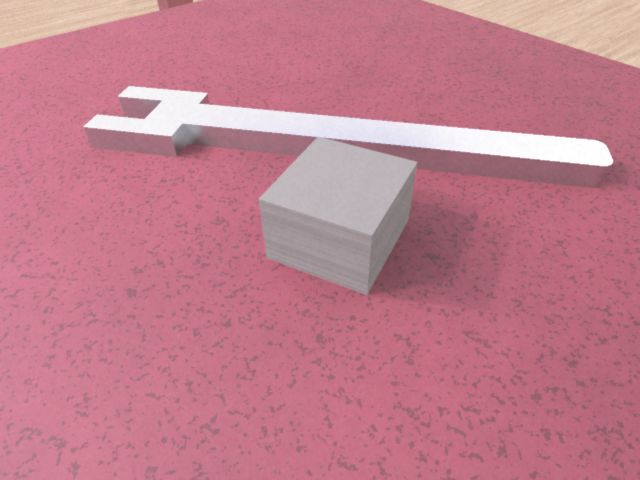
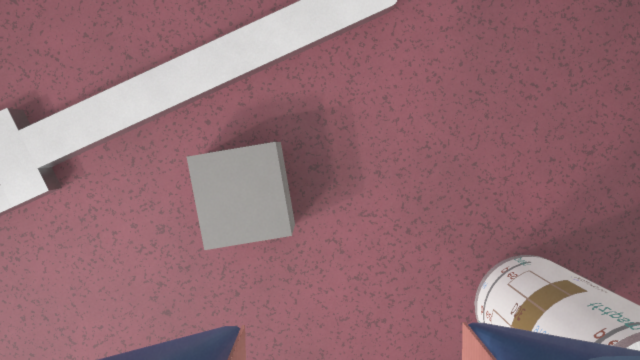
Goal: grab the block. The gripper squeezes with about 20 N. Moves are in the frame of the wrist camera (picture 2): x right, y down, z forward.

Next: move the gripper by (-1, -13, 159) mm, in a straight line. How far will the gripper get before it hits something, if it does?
About 122 mm
